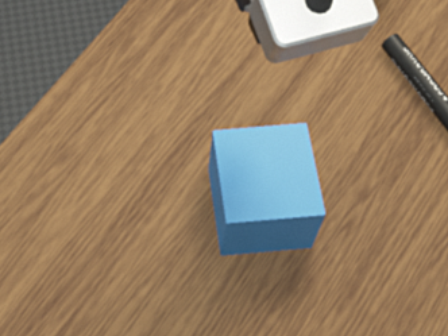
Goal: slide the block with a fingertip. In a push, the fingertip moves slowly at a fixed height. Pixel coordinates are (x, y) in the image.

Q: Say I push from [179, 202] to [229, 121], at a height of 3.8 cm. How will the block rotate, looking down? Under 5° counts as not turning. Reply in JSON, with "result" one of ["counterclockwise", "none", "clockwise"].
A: {"result": "clockwise"}
